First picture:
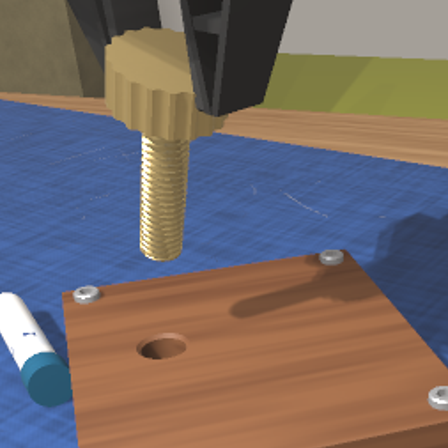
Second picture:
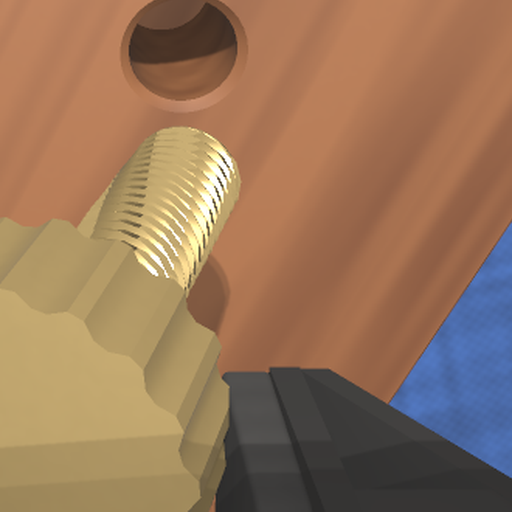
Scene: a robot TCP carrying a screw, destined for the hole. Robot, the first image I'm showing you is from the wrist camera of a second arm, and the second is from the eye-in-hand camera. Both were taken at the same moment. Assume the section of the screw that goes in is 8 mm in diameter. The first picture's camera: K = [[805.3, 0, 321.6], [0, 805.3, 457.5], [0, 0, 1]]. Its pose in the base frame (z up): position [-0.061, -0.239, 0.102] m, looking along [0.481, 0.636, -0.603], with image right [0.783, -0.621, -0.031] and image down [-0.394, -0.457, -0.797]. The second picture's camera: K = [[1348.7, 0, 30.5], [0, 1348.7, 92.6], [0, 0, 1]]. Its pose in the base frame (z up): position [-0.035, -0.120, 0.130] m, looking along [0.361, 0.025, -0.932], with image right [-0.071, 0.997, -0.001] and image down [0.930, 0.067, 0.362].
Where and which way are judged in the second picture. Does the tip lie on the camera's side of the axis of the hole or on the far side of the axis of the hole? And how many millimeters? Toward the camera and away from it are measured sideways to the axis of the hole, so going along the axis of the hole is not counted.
far side, 1 mm
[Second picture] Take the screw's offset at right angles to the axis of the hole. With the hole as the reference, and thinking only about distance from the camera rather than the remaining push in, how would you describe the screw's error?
Further from the camera than the target
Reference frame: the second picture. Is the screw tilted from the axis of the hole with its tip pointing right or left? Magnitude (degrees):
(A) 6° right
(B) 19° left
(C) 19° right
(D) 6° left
C
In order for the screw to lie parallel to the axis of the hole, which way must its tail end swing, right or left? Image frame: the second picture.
right
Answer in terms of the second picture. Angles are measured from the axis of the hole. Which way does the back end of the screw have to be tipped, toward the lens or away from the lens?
Away from the lens
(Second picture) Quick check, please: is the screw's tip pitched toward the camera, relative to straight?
No
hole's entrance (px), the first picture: (163, 345)
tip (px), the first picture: (160, 248)
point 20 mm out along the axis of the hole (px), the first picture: (147, 251)
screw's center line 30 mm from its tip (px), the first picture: (168, 96)
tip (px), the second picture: (186, 176)
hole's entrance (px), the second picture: (184, 53)
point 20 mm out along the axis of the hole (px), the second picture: (213, 148)
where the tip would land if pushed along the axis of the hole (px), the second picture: (160, 74)
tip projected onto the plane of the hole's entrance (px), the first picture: (176, 345)
